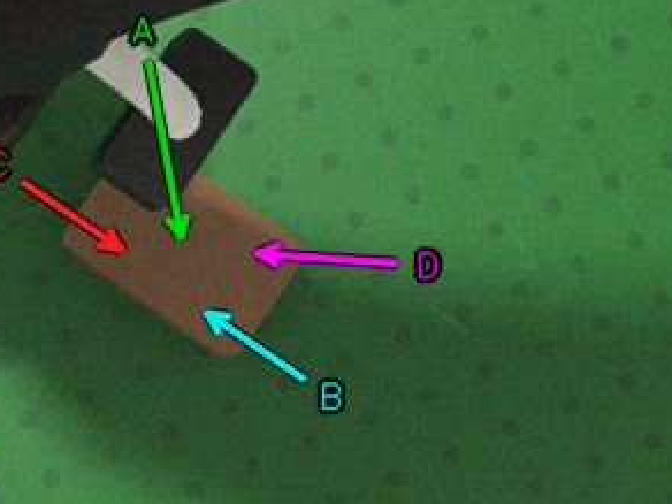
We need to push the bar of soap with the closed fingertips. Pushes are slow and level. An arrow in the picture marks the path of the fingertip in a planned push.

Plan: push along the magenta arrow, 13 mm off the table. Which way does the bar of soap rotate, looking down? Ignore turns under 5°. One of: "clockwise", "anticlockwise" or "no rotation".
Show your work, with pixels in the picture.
The push goes from (395, 263) to (258, 253).
In the picture, it goes mostly left.
The center of mass is at (181, 247).
The push's line passes through the center of mass.
Pushing left, through the center of mass, slides it with almost no turn.
Answer: no rotation
